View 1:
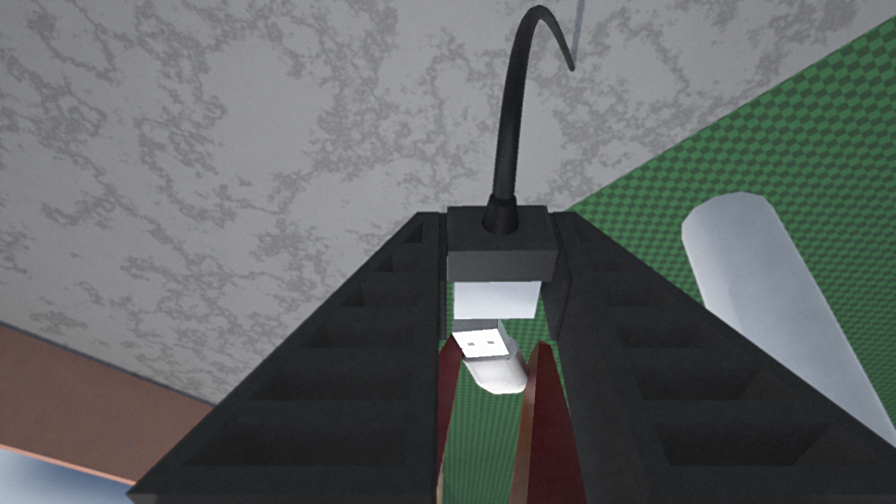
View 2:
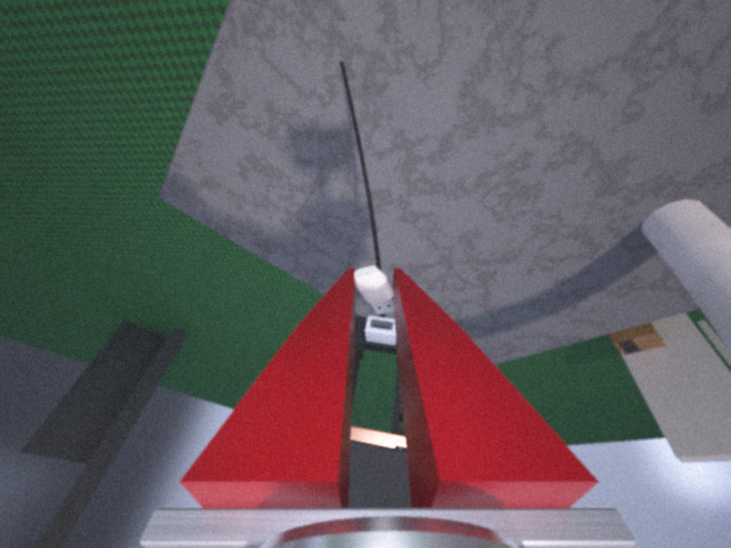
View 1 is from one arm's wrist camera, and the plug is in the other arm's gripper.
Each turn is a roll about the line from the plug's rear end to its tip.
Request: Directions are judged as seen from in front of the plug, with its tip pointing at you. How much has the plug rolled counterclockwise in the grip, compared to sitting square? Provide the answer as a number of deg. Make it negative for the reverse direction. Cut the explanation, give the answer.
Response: 4

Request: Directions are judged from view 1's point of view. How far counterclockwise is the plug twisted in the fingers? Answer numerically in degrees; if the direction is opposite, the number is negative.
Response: 4

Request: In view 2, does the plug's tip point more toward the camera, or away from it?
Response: away

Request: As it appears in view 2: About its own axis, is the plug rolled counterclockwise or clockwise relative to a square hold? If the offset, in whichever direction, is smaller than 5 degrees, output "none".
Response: none
